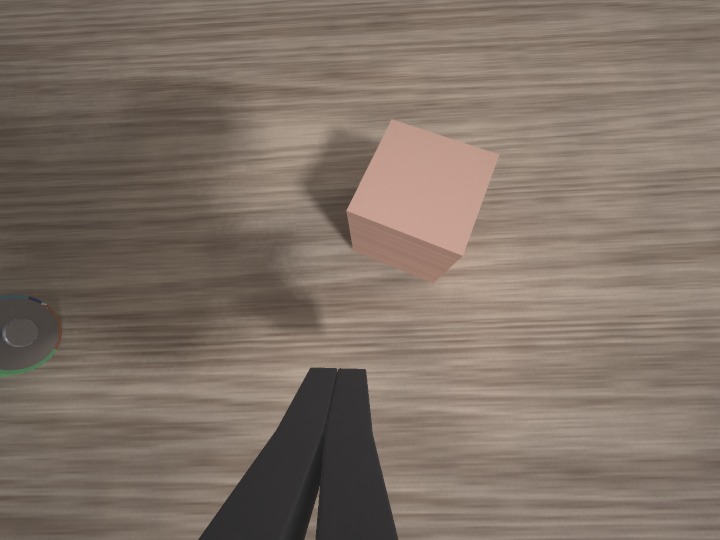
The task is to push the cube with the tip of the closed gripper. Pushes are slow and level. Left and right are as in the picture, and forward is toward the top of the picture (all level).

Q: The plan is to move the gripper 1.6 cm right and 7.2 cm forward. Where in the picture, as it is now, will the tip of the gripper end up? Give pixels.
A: (381, 190)

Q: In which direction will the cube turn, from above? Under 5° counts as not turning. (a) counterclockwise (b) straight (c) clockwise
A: c

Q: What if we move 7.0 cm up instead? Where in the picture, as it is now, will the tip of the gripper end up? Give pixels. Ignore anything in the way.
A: (239, 514)

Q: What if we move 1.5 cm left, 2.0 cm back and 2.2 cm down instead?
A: (304, 432)
